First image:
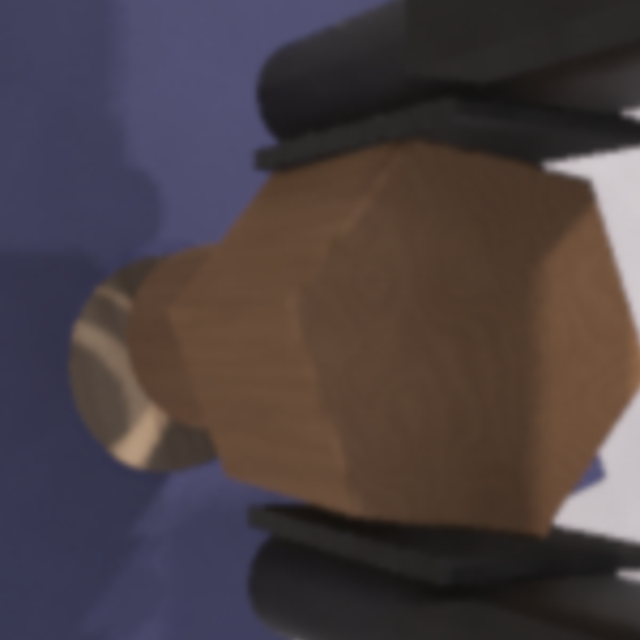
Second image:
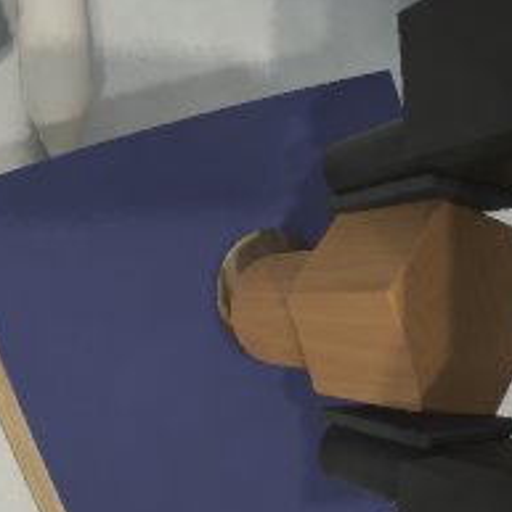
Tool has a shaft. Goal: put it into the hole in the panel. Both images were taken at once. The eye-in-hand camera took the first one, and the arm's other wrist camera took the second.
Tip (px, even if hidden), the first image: [206, 336]
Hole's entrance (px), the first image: [174, 363]
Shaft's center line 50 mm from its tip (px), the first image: [438, 341]
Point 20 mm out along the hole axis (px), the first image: [246, 368]
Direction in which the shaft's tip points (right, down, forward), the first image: [-0.27, -0.01, 0.96]
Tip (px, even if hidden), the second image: [273, 309]
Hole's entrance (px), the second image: [277, 293]
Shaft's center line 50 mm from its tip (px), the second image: [446, 311]
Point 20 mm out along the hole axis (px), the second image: [329, 291]
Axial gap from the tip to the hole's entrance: 3.4 mm
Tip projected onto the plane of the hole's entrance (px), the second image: [265, 309]
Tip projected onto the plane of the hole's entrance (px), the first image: [195, 336]
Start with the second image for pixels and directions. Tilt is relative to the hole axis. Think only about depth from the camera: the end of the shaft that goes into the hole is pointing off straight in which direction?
Toward the camera
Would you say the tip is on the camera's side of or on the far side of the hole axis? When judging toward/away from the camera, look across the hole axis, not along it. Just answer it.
Camera's side
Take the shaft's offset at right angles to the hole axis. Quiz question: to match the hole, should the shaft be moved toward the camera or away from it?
Away from it
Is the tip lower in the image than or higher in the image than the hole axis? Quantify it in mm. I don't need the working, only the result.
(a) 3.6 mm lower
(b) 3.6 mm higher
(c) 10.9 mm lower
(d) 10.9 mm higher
a
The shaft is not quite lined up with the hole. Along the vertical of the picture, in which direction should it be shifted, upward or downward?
Upward
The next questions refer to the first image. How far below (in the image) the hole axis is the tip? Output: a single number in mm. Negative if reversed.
-3.7
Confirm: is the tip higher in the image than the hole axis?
Yes
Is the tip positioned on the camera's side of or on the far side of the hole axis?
Far side
